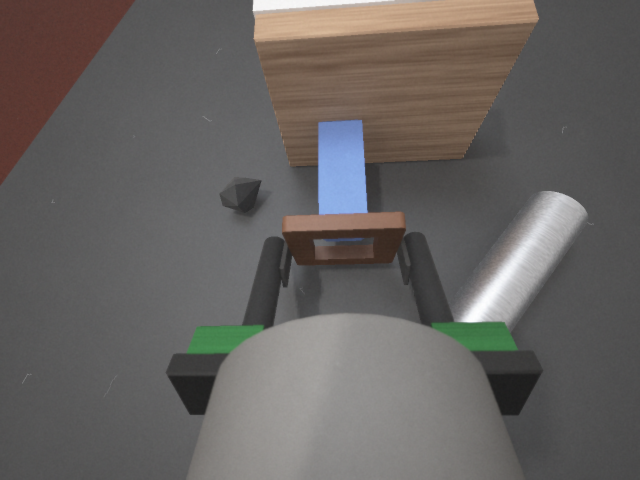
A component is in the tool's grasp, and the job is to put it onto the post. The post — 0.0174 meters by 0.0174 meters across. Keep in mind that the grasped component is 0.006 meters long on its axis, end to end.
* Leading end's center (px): (343, 235)
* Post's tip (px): (343, 235)
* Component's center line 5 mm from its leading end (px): (343, 247)
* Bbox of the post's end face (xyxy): [324, 227, 362, 241]
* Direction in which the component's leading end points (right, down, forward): [-0.01, -0.94, 0.34]
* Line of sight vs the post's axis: 69 degrees
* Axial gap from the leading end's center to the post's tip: 0 mm
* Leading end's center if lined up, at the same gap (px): (343, 235)
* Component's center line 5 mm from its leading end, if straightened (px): (343, 247)
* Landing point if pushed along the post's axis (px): (343, 234)
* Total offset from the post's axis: 0 mm
